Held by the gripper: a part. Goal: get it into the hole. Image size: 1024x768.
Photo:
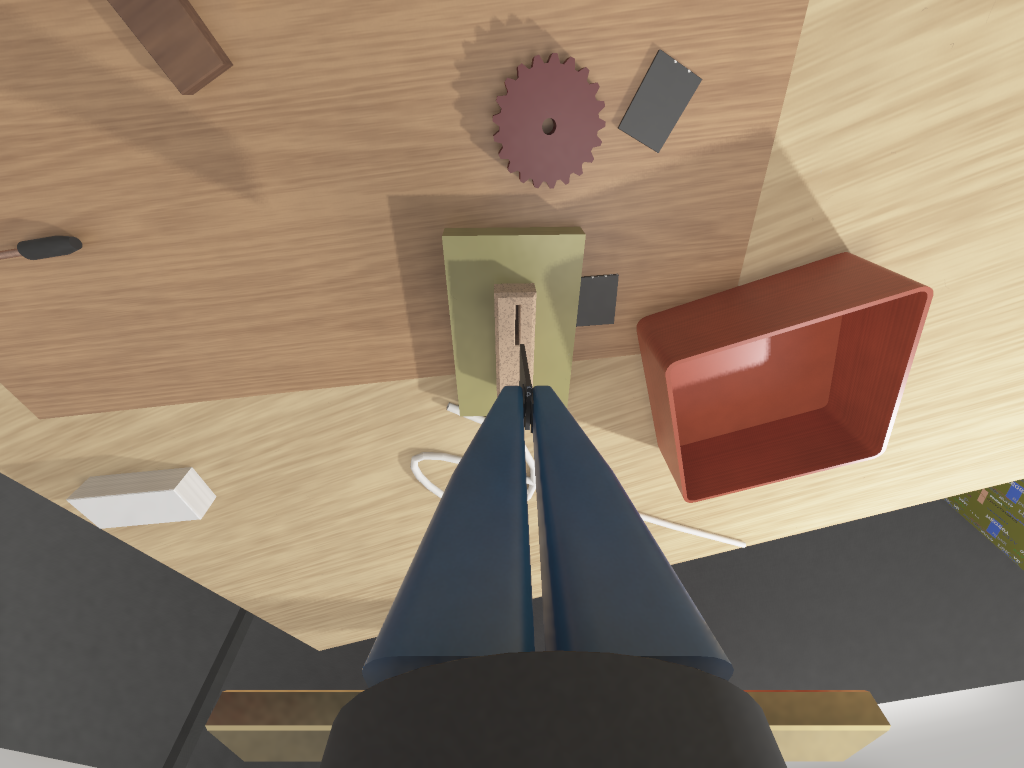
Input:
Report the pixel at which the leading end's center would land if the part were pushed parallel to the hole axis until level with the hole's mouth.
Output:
(517, 329)

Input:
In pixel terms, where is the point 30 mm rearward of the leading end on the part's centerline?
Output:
(527, 406)

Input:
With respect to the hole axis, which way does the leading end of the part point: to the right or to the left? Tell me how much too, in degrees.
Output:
Left, 1°

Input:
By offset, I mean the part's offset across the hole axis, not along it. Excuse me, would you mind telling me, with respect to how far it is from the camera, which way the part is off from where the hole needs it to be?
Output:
Too far from the camera

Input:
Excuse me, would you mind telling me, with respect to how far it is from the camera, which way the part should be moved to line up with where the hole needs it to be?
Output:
Nearer the camera

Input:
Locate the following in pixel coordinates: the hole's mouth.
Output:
(517, 326)

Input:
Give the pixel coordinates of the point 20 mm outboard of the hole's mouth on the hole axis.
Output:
(519, 344)

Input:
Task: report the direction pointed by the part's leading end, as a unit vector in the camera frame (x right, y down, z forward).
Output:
[-0.07, -0.60, 0.80]

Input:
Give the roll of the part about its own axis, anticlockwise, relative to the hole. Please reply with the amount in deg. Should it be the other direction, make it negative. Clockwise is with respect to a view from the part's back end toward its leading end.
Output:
0

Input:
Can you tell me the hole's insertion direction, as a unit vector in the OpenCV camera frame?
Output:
[-0.05, -0.59, 0.81]

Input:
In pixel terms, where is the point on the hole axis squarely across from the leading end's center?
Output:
(522, 361)

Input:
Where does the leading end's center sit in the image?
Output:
(521, 365)
